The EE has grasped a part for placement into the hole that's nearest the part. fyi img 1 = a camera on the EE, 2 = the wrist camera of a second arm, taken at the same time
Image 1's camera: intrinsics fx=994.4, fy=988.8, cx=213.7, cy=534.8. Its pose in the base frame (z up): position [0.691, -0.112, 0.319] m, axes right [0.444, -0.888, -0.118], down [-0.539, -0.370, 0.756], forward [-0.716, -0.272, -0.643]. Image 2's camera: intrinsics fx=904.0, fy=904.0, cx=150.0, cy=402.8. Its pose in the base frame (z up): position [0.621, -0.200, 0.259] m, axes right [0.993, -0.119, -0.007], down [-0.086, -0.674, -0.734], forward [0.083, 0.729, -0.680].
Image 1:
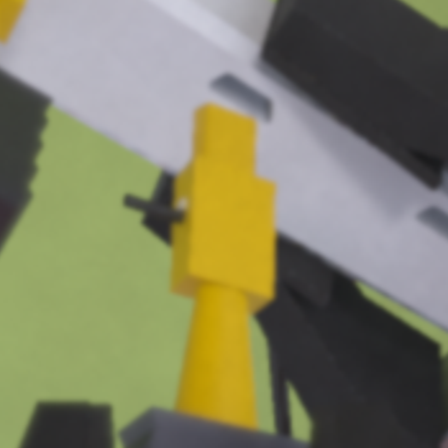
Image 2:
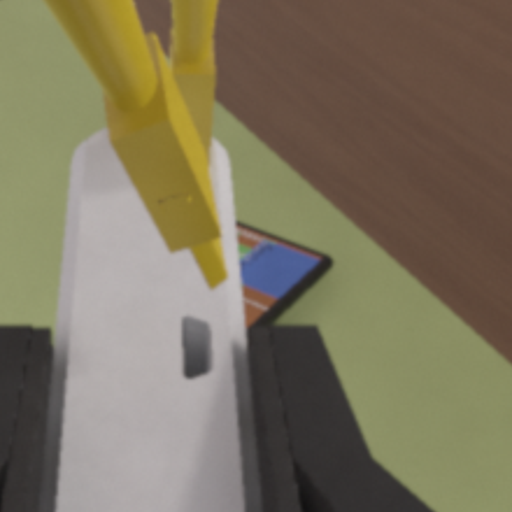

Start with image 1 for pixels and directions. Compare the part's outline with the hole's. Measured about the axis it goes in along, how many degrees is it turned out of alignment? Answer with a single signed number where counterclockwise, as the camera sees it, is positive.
+4.9 degrees

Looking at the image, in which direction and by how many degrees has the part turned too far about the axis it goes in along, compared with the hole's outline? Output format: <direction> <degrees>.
counterclockwise 4.9

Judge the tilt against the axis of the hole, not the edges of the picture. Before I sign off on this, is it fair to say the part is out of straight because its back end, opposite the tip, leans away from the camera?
Yes

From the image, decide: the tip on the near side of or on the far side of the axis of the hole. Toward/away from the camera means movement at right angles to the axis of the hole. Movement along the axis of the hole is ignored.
near side

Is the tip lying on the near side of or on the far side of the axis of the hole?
near side

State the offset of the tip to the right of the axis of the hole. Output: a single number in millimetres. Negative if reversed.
-1.8
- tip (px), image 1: x=229, y=115
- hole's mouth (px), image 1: x=244, y=97
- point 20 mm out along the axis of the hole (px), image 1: x=245, y=192
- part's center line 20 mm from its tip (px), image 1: x=222, y=271
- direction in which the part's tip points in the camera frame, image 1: [0.04, -0.97, 0.24]
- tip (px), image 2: x=214, y=257
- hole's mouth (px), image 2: x=197, y=346
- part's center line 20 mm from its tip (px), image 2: x=144, y=111
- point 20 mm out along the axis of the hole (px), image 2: x=206, y=187
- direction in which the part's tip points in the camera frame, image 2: [0.34, 0.45, 0.82]
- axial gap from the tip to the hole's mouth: 9.4 mm
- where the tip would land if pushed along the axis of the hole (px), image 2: x=209, y=324
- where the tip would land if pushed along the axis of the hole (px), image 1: x=229, y=73

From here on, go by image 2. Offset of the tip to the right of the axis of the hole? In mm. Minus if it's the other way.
1.2

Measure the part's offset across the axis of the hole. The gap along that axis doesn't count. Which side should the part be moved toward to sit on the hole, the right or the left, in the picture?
left
